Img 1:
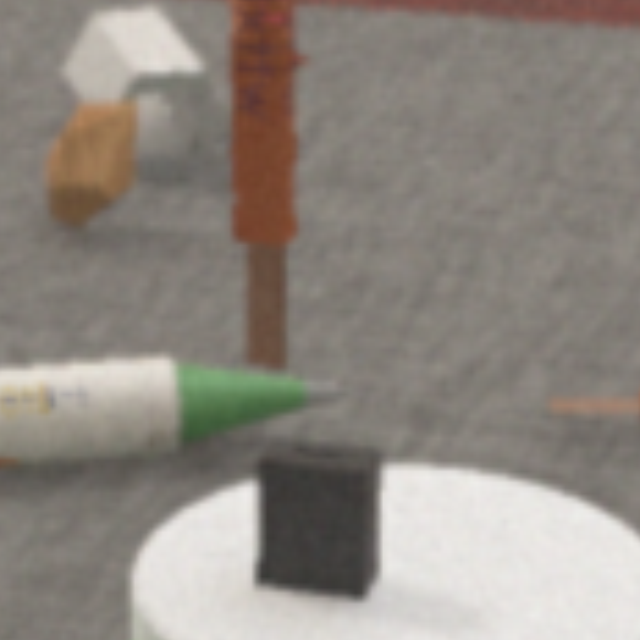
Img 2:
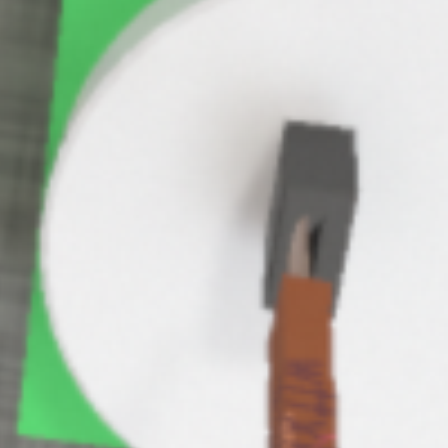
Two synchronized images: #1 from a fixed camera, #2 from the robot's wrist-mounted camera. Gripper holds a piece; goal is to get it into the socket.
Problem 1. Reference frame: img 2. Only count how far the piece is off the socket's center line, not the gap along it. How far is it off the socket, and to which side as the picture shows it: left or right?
1.1 mm to the left

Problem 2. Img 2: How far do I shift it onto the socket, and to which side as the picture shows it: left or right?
1.1 mm to the right

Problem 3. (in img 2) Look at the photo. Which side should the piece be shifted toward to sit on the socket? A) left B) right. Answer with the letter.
B

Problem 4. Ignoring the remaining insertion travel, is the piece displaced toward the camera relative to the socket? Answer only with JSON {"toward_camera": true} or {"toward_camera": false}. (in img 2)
{"toward_camera": true}

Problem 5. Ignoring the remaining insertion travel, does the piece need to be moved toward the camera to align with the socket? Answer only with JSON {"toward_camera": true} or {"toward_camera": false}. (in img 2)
{"toward_camera": false}

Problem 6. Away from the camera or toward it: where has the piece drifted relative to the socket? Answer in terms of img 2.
Toward it
